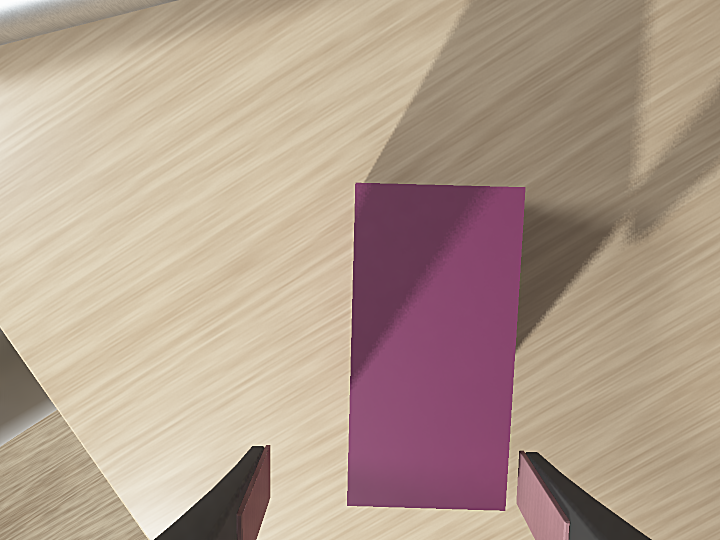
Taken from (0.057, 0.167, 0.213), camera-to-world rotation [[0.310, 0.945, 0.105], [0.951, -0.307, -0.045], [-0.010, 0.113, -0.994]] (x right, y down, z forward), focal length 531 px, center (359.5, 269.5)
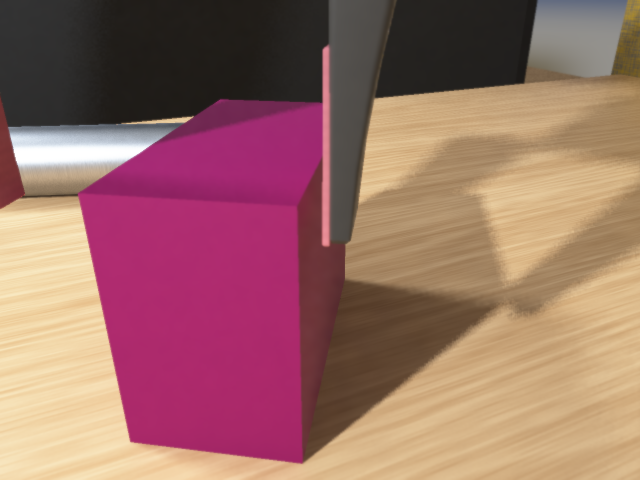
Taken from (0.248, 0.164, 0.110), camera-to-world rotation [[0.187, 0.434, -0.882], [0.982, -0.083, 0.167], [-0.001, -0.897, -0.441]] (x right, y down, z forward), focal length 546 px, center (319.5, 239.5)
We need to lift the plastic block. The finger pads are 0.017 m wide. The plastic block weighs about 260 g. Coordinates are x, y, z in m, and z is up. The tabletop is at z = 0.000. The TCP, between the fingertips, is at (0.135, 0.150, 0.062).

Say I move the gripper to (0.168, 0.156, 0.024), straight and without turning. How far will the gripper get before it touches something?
All the way
